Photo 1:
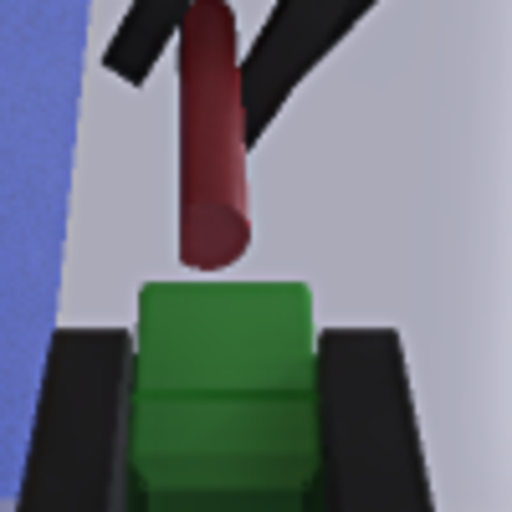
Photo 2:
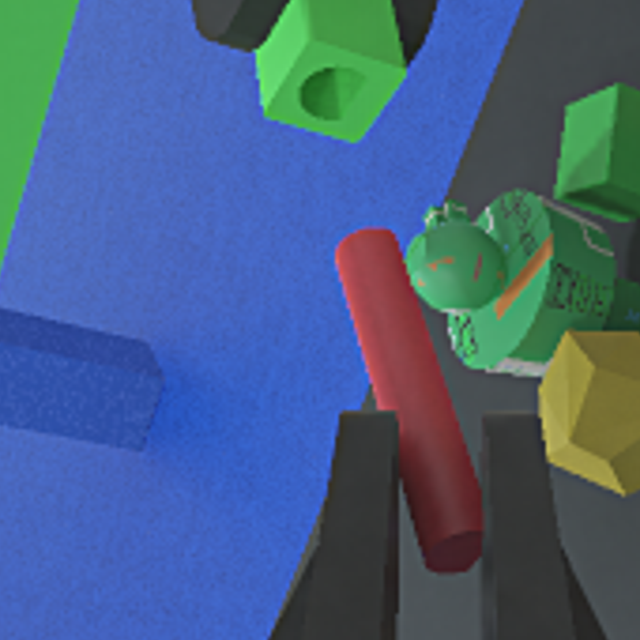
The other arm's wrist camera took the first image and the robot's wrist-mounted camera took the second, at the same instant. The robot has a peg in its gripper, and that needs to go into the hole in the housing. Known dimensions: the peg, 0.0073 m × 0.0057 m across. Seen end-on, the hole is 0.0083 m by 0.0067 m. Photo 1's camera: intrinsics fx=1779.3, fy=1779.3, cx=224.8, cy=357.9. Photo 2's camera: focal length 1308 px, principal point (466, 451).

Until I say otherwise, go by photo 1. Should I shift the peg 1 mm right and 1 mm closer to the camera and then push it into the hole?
Not yet. Swing the peg's tail end 7.3° farther from the camera, pivoting on its tip. Twist it 7.1° clockwise, as seen from its tail end. Then make that move, and guide it straight in.
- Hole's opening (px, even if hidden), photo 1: (225, 354)
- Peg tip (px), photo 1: (208, 236)
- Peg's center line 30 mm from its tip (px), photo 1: (202, 63)
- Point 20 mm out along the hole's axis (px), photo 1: (225, 232)
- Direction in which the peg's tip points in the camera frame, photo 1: [0.03, 0.62, -0.78]
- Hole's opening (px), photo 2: (334, 94)
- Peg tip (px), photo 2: (368, 251)
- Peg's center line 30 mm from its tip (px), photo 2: (439, 479)
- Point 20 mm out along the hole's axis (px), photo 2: (359, 232)
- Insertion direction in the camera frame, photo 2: [-0.18, -0.86, 0.47]
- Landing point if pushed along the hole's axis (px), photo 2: (341, 104)
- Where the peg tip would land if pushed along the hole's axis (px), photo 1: (205, 367)
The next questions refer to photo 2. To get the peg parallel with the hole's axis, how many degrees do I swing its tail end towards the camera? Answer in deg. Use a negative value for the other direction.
-5.2
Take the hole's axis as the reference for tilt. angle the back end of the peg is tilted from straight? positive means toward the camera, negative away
+5.2°
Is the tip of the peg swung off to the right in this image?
No.
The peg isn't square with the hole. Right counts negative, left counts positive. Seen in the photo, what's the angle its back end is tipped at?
-5.4°
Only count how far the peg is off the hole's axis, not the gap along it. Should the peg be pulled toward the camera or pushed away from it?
pulled
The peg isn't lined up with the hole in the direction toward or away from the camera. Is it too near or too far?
Too far
